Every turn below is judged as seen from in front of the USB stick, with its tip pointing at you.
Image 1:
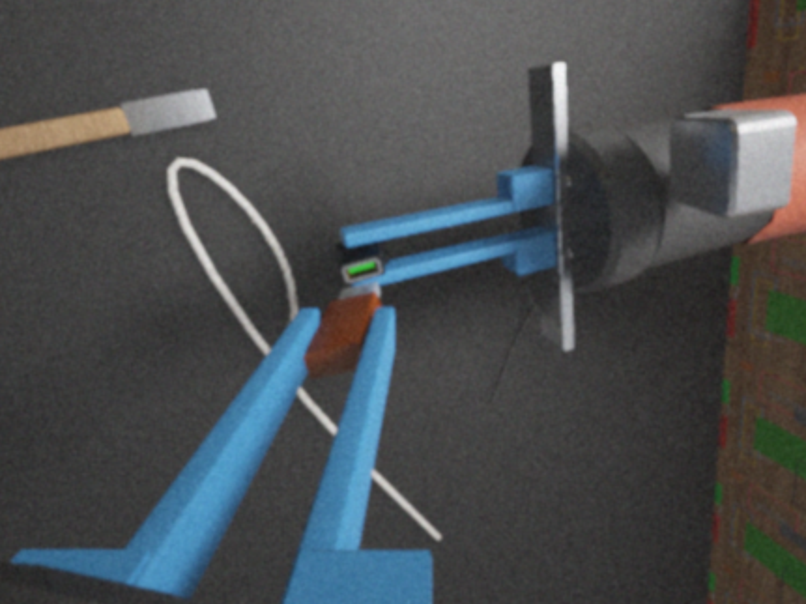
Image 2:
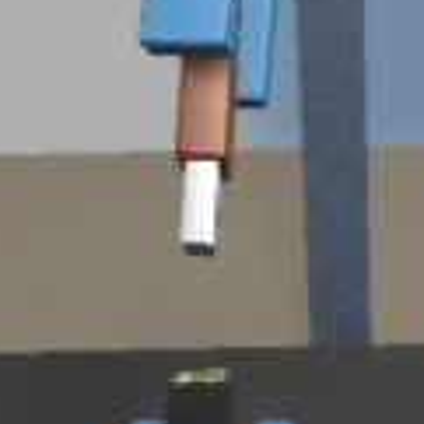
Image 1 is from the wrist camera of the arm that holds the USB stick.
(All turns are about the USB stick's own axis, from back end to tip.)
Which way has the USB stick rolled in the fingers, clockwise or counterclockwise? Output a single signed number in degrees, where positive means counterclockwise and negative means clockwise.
-13.7

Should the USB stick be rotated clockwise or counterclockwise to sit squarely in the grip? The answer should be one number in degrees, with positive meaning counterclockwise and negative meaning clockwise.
13.7
